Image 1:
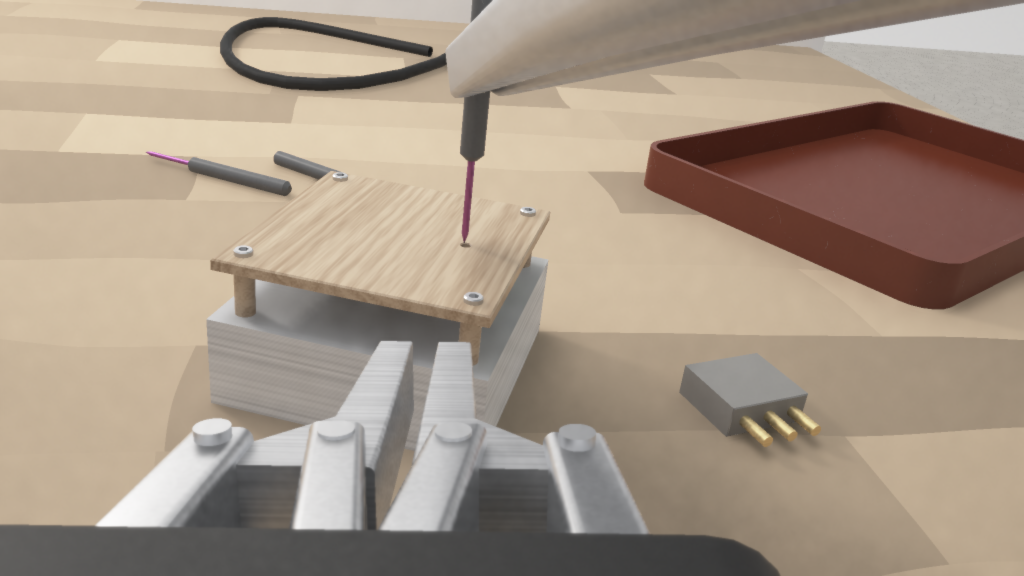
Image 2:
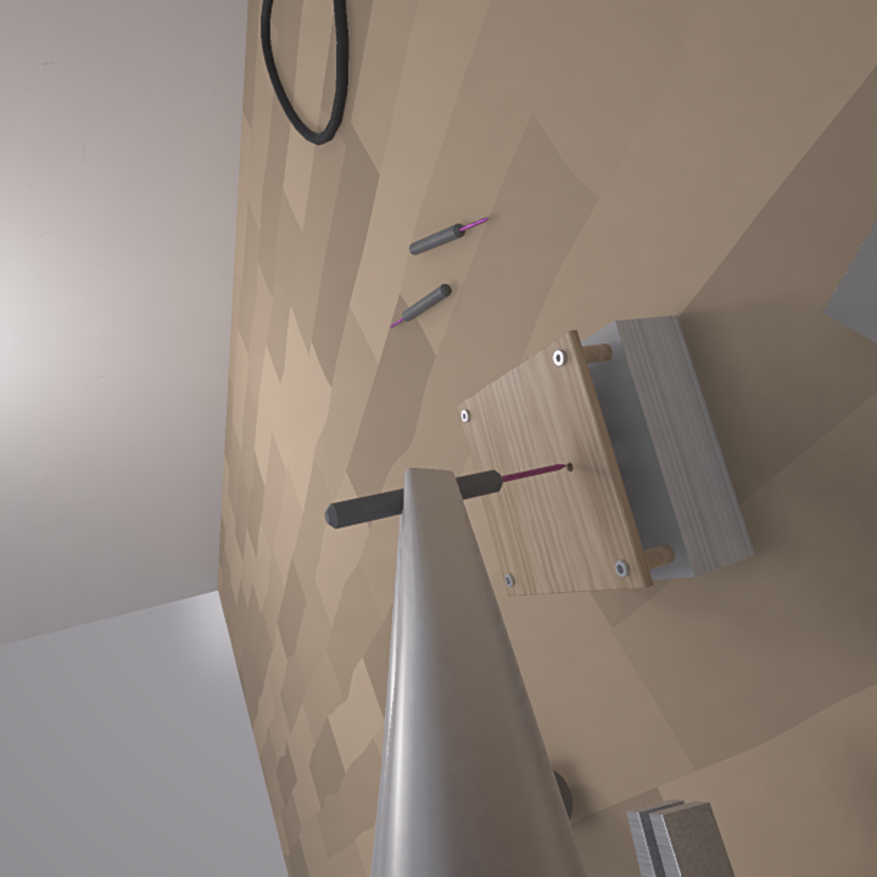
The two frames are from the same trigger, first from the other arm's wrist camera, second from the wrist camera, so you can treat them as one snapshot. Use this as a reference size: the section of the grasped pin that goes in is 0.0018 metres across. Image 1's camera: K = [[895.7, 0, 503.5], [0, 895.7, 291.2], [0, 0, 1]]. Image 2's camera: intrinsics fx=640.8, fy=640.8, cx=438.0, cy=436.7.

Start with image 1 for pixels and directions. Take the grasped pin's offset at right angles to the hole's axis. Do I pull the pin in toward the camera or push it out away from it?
Pull it in toward the camera, 1 mm.

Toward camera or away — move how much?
1 mm toward the camera.
